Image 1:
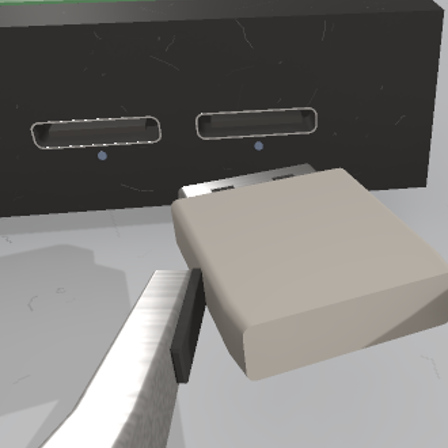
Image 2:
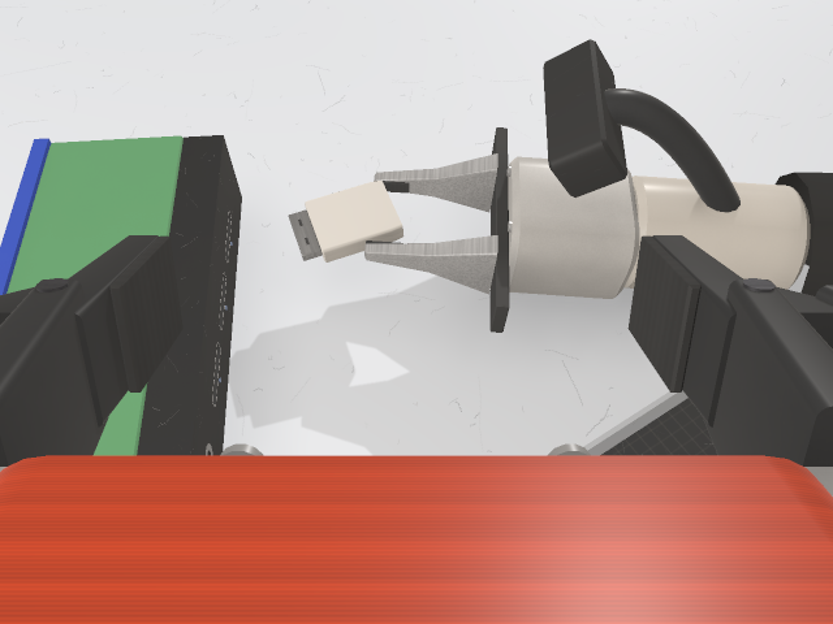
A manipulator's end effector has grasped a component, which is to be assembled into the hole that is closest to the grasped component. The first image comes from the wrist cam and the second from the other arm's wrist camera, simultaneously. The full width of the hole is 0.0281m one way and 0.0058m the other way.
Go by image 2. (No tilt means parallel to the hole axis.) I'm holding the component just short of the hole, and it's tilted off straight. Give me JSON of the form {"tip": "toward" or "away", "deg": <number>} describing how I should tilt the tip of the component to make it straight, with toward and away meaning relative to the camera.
{"tip": "away", "deg": 8}
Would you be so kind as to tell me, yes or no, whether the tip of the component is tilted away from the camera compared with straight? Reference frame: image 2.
No
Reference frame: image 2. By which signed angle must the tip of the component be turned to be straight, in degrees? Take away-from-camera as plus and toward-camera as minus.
+8°
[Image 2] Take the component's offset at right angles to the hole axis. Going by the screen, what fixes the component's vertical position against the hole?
Bring it higher
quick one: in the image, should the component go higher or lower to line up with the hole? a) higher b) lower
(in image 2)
a
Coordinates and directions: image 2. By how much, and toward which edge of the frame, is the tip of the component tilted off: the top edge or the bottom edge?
14° toward the bottom edge
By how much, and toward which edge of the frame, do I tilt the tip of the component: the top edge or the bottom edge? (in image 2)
14° toward the top edge
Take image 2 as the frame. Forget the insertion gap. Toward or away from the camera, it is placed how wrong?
Too much toward the camera
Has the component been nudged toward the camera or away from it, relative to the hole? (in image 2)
Toward it
